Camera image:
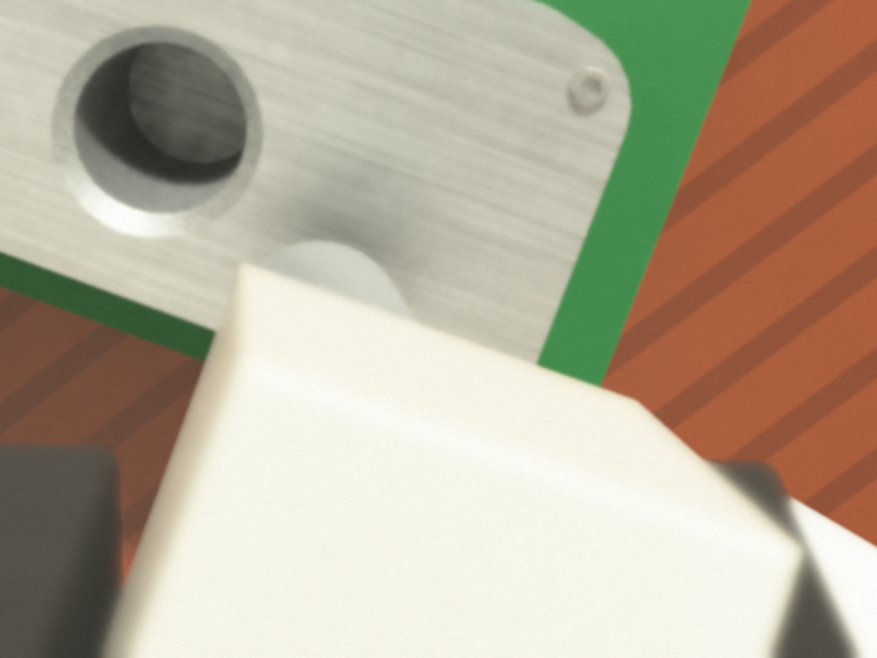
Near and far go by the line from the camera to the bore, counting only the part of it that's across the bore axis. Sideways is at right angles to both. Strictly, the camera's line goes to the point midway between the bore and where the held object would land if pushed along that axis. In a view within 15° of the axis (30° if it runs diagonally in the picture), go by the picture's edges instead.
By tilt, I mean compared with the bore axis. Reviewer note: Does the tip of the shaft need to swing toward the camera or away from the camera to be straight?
The tip needs to swing 9° toward the camera.
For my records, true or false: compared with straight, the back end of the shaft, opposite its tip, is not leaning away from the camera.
True
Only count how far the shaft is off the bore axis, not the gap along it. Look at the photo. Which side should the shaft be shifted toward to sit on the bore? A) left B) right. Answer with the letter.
A
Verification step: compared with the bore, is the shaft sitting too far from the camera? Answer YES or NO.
YES
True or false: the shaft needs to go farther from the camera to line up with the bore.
False
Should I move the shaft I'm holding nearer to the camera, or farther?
I should move it nearer.
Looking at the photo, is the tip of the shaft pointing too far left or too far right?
It's pointing too far left.
